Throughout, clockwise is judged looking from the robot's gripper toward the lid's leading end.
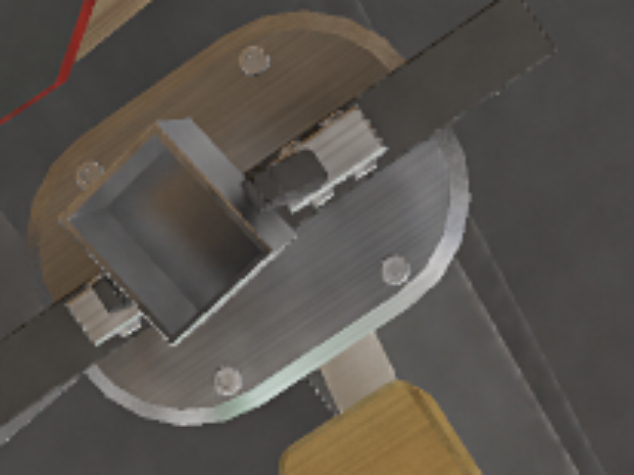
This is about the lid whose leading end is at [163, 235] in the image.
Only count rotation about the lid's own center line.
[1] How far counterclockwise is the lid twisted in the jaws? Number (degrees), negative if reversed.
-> -8.5

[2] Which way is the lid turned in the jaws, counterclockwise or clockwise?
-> Clockwise
